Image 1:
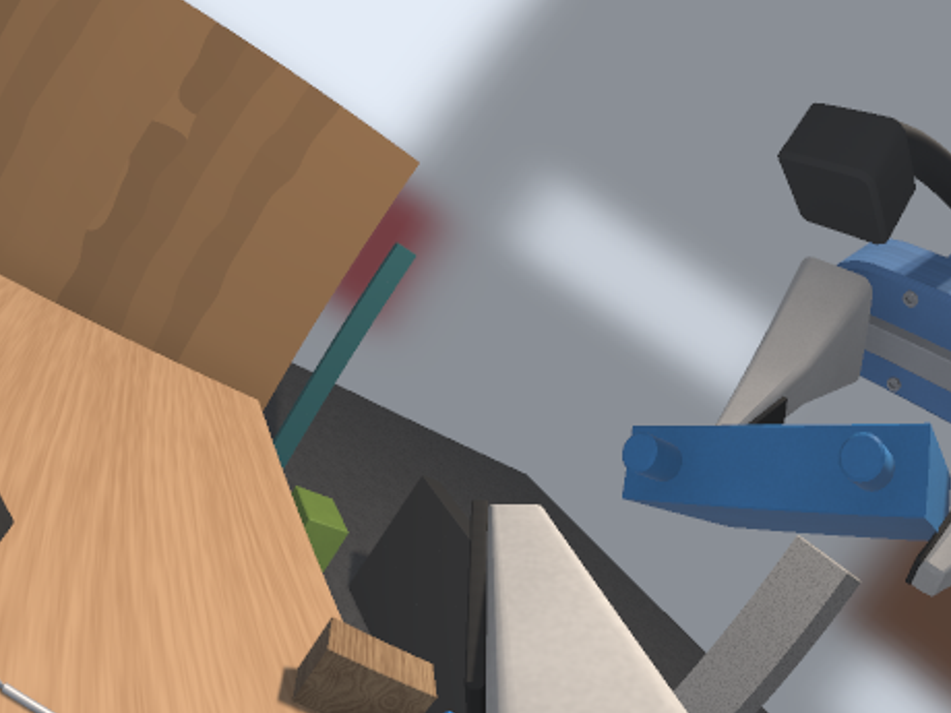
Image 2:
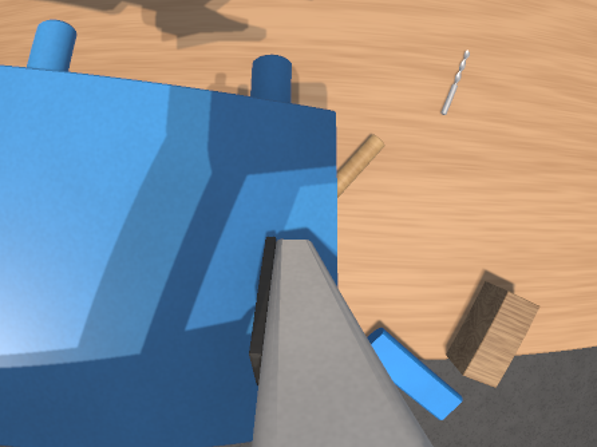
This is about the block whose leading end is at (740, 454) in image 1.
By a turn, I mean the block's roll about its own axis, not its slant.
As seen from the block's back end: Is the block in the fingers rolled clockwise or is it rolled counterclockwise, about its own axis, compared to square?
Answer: clockwise
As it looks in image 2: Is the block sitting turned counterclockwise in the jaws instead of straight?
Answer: no
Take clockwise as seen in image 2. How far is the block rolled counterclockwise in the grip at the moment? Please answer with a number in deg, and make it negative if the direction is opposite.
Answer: -28
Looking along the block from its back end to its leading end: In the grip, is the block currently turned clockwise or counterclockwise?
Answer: clockwise
